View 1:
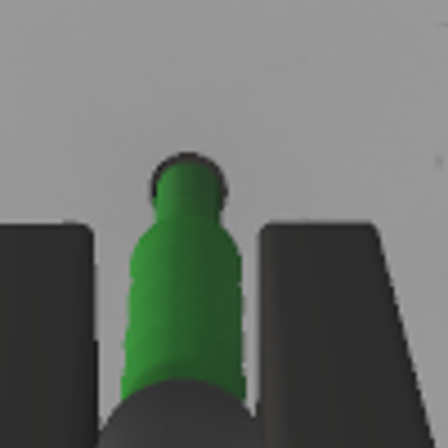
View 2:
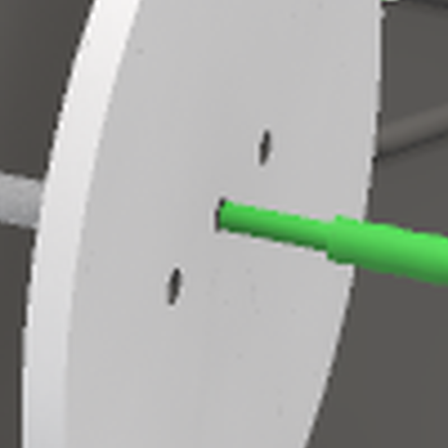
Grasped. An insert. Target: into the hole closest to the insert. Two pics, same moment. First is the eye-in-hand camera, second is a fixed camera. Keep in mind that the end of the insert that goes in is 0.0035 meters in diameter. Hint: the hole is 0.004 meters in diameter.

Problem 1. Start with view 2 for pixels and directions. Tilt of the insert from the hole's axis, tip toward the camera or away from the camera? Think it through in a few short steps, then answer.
If it were straight, the insert would be seen about 72° from end-on
It's seen about 70° from end-on
Its rear end leans 72 - 70 = 2° toward the camera, so its tip points away from the camera
Answer: Away
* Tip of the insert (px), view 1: (188, 193)
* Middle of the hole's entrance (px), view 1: (188, 191)
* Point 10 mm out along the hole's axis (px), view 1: (189, 236)
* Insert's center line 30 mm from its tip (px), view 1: (184, 371)
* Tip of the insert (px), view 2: (224, 215)
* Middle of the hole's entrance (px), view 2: (221, 215)
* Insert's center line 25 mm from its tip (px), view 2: (422, 257)
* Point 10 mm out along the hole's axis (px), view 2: (300, 231)
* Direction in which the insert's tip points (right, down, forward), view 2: [-0.96, -0.21, 0.20]
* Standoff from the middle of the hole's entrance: 0.5 mm
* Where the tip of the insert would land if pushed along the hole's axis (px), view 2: (221, 215)
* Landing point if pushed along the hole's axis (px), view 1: (188, 191)
